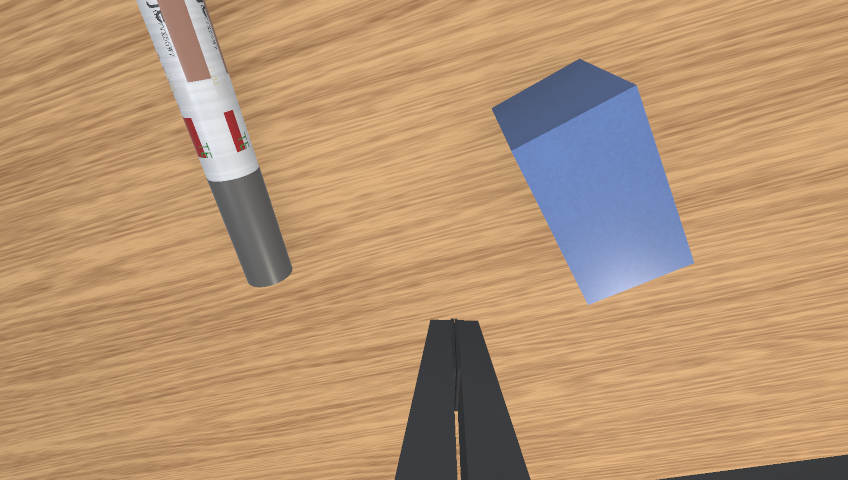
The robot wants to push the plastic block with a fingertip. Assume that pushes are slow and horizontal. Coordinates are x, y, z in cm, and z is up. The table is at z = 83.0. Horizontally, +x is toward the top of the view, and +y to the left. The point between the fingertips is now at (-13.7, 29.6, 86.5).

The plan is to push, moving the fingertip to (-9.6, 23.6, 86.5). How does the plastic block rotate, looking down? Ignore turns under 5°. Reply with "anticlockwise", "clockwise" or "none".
anticlockwise
